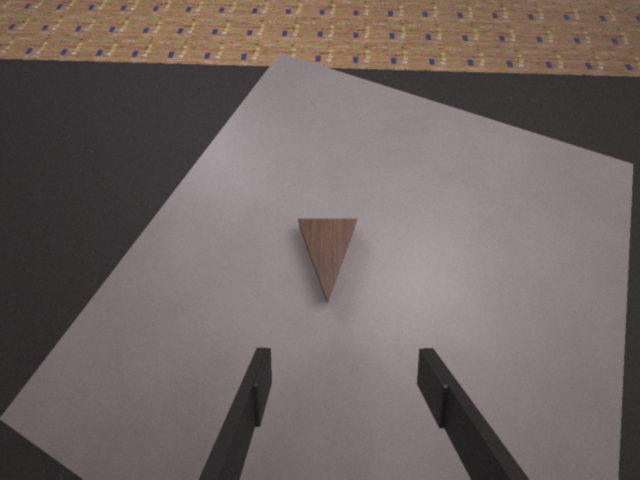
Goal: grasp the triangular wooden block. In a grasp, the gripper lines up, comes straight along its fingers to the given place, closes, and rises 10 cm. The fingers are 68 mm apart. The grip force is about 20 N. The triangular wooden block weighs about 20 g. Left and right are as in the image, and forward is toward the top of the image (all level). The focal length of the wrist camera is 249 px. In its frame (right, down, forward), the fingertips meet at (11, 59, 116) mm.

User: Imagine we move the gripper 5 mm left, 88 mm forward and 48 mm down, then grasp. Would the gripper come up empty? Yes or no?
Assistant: Yes
